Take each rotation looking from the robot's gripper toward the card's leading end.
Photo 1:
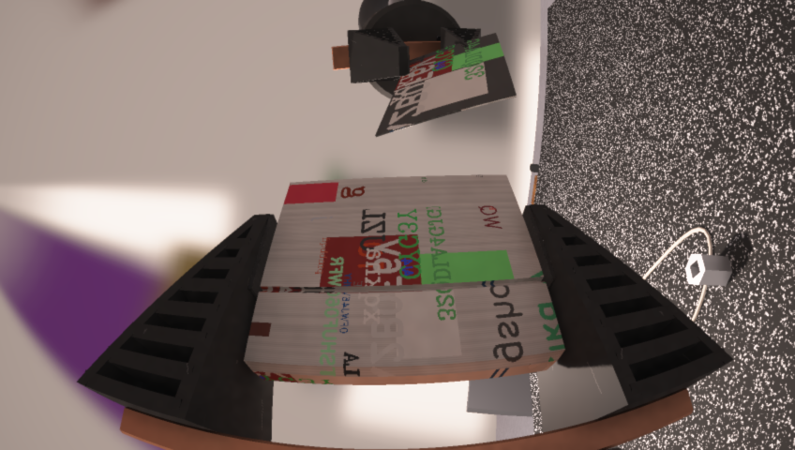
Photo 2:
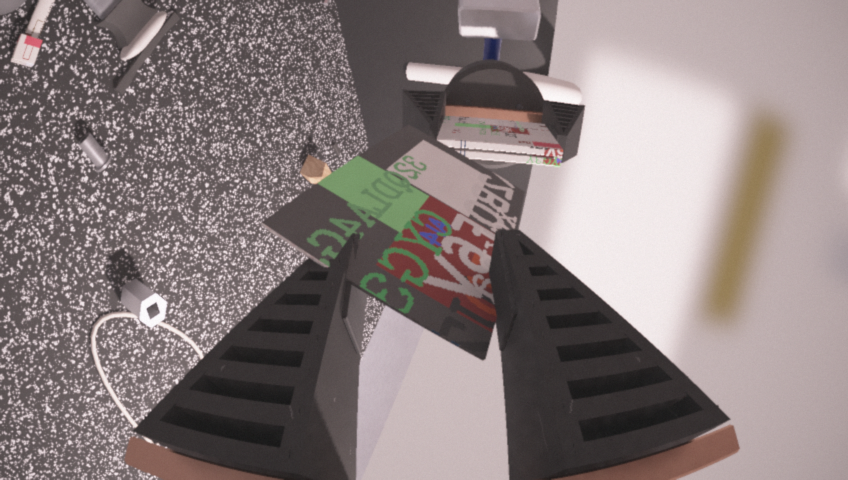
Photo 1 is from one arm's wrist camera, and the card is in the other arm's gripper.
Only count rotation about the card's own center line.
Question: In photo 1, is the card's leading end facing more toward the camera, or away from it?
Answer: Toward
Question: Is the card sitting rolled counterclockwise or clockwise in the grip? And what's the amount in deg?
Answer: Clockwise, 26°
